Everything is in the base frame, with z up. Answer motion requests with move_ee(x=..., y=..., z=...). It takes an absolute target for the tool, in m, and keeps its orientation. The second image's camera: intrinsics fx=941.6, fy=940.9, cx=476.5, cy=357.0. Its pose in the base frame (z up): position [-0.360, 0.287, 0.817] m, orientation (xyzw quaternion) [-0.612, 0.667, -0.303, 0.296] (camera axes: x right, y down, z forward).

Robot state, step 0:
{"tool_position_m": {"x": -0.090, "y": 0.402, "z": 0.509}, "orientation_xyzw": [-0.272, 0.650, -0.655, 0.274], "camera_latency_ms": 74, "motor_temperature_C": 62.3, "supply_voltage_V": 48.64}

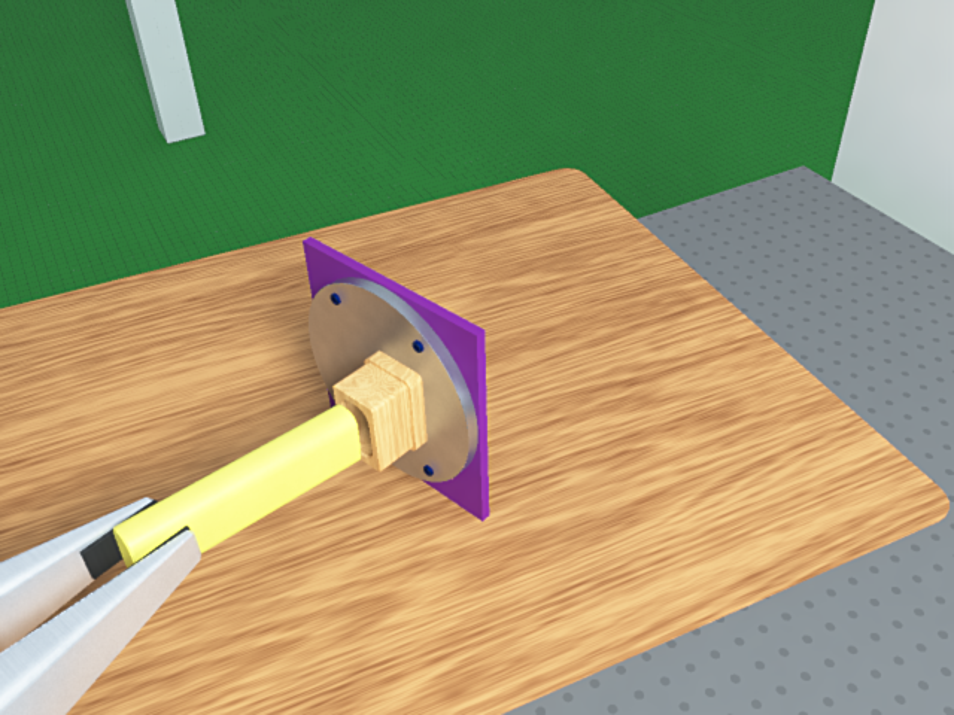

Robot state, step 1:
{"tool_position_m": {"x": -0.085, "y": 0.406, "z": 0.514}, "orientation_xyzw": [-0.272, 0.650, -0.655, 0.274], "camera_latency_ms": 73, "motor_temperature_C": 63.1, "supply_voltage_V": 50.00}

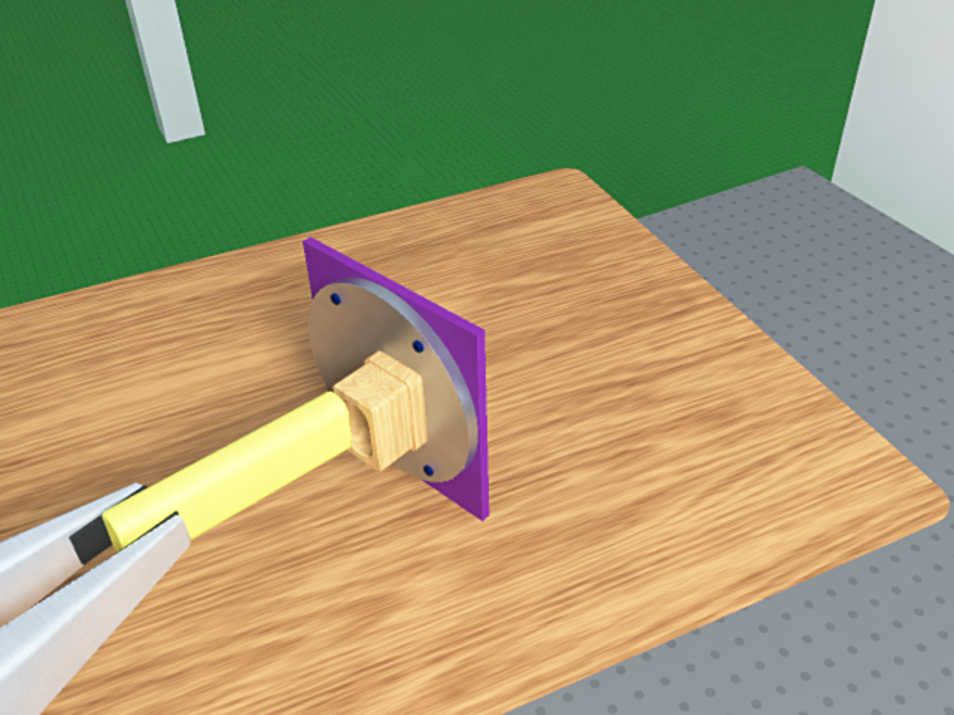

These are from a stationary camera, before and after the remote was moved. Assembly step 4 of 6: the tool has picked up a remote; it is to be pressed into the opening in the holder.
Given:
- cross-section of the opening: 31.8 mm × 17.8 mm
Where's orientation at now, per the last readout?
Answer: [-0.272, 0.650, -0.655, 0.274]

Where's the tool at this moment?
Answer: {"x": -0.085, "y": 0.406, "z": 0.514}
